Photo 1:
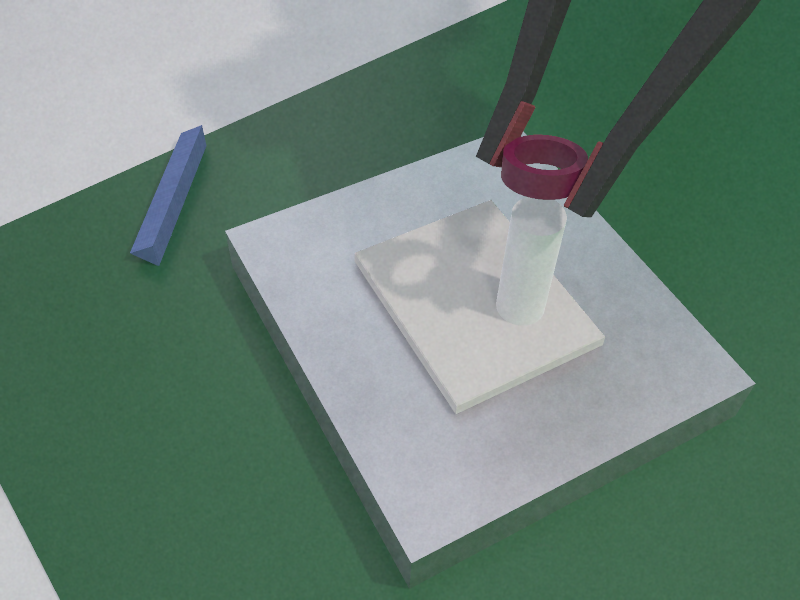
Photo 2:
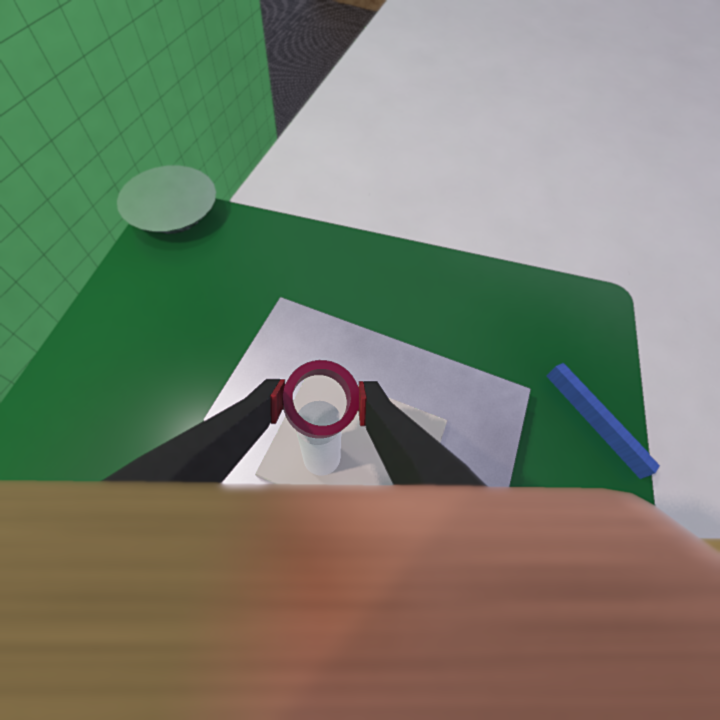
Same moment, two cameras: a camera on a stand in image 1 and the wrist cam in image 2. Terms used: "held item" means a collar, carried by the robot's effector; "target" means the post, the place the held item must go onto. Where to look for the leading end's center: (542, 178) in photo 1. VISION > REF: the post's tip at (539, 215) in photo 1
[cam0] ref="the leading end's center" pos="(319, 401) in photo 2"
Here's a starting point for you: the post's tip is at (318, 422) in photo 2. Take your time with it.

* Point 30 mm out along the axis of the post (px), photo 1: (553, 145)
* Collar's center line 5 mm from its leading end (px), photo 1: (544, 164)
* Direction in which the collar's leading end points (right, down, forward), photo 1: [-0.02, 0.79, 0.62]
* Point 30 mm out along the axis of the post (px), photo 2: (315, 389)
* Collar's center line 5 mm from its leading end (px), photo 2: (321, 398)
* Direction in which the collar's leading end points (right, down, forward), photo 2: [-0.20, 0.29, 0.94]
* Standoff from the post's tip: 16.8 mm
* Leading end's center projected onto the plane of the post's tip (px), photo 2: (320, 418)
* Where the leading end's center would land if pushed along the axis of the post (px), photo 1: (534, 216)
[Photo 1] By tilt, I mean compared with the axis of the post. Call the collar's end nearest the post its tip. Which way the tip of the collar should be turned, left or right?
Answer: It should be turned to the left.
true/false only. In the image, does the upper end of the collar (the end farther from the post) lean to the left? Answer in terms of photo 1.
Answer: true
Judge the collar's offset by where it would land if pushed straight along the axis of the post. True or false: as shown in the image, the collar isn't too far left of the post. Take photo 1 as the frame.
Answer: False
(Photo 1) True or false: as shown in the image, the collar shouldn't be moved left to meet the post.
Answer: True
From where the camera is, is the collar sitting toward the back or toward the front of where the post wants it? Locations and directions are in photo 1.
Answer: front
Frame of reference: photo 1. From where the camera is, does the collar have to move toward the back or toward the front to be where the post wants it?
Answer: back
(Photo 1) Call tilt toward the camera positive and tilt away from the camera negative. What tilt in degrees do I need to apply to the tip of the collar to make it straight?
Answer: -14°
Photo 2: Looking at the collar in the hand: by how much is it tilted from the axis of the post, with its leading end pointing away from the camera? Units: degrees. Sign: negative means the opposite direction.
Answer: 12
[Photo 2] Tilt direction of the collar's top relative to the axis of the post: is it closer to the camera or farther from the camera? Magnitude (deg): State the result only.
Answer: Closer, 12 deg
